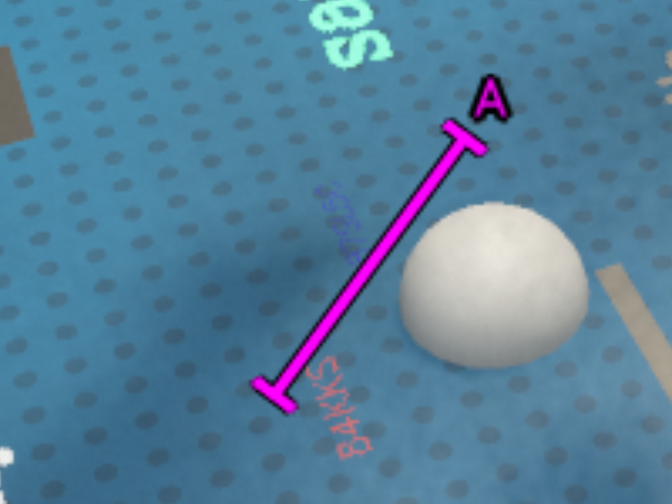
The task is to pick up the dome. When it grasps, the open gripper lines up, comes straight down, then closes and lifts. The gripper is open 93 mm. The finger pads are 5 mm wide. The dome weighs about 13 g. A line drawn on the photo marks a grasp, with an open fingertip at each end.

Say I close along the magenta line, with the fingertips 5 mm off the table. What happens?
The fingers miss it, and close on air.
